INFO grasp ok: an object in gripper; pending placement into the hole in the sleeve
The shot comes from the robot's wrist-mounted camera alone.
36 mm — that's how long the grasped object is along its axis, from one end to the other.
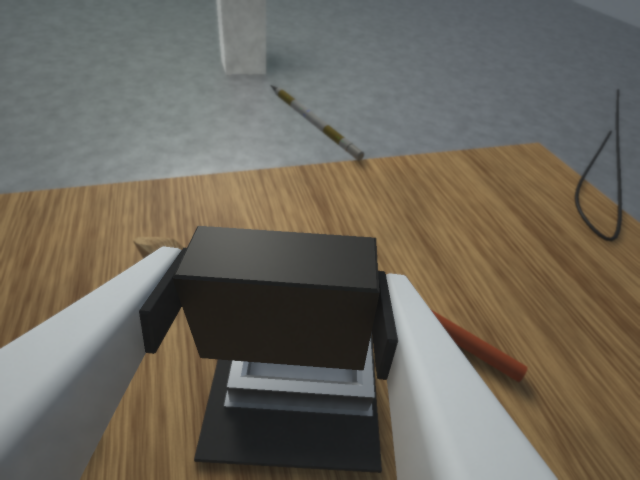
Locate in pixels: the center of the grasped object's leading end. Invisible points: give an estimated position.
[285, 337]
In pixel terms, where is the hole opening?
[303, 355]
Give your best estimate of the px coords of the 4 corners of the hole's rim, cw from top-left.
[253, 332], [356, 340], [358, 380], [246, 372]
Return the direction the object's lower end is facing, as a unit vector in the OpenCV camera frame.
[-0.03, 0.74, 0.67]
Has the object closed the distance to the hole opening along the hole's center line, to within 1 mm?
No
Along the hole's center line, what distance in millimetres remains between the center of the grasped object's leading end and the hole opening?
53 mm
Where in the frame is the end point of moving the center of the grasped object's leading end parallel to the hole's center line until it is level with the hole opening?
[281, 405]
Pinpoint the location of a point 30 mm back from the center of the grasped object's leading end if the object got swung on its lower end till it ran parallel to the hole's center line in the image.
[289, 275]
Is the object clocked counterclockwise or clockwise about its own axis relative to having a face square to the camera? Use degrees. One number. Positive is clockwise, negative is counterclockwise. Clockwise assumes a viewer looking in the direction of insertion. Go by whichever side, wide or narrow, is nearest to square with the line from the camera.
+11
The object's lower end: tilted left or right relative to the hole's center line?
Right
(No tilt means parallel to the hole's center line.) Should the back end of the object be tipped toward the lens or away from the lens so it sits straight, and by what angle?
Toward the lens, 3°
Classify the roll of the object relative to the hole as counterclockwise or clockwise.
Clockwise
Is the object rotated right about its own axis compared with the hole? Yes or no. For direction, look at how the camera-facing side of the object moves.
No
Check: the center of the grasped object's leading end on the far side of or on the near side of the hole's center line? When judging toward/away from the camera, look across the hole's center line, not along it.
Near side
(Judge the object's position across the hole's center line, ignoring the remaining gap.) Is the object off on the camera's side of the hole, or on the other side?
the camera's side
